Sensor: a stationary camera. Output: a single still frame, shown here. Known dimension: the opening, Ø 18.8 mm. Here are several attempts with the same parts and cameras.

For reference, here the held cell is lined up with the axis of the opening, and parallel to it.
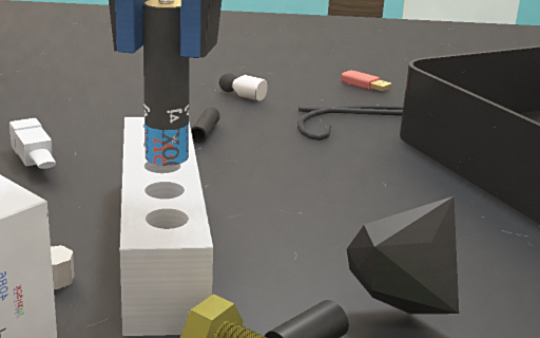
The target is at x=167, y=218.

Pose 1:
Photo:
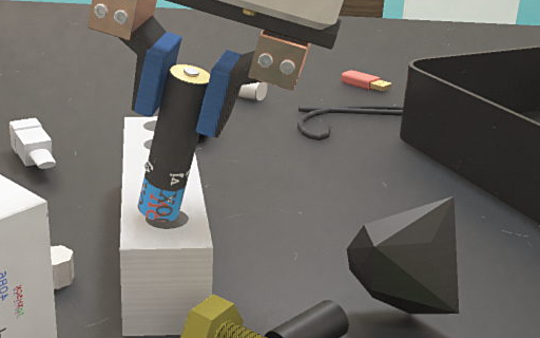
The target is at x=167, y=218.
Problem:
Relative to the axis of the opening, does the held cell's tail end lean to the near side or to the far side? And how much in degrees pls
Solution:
Near side, 6°
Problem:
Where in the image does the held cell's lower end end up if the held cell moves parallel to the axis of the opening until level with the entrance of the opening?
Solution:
x=158, y=218

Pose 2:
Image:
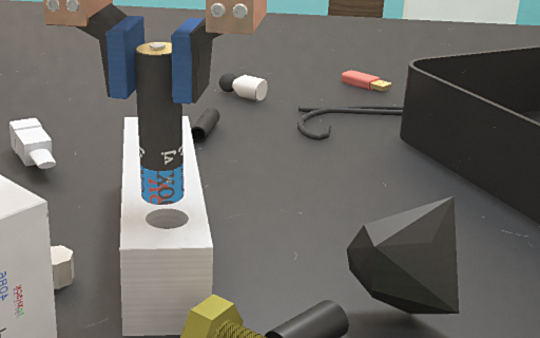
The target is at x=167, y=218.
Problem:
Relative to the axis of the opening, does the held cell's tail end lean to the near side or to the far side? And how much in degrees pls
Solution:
Near side, 2°
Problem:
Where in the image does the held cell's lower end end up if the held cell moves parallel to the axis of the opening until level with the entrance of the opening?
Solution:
x=162, y=219

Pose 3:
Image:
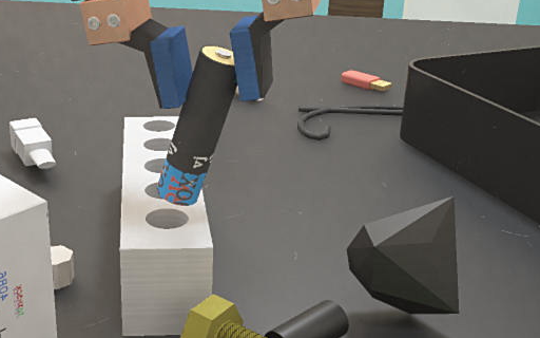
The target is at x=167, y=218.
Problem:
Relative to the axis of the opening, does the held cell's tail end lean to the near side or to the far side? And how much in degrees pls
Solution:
Near side, 5°
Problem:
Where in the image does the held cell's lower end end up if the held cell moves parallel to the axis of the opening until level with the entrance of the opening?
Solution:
x=176, y=219

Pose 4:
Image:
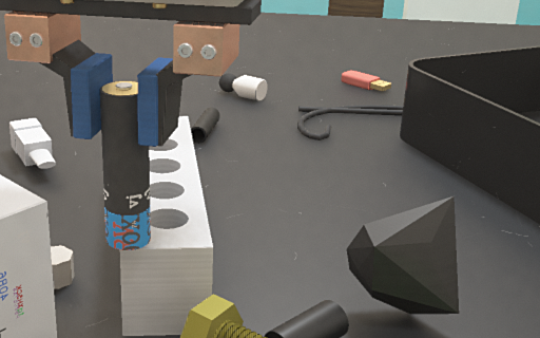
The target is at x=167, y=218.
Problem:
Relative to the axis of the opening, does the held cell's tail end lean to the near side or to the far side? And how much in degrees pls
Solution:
0°
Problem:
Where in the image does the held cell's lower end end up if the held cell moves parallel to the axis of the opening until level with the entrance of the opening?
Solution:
x=128, y=241

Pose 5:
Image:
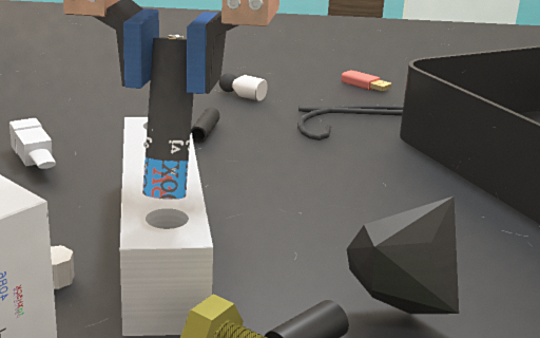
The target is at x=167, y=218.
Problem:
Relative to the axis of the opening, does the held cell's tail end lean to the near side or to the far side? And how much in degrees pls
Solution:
Far side, 16°
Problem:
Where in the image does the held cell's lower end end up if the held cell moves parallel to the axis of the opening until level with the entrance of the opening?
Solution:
x=164, y=225

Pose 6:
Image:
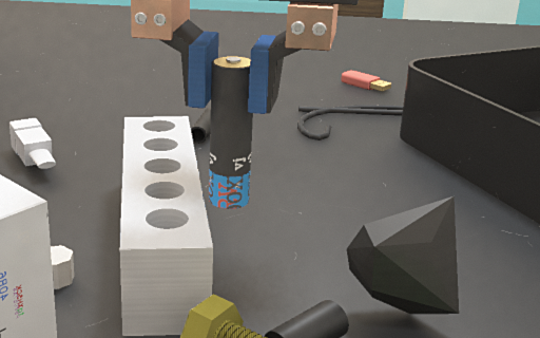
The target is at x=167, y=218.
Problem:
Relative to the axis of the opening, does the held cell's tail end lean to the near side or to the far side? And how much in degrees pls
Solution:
0°
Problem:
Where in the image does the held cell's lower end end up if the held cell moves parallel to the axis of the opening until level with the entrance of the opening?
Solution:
x=228, y=200
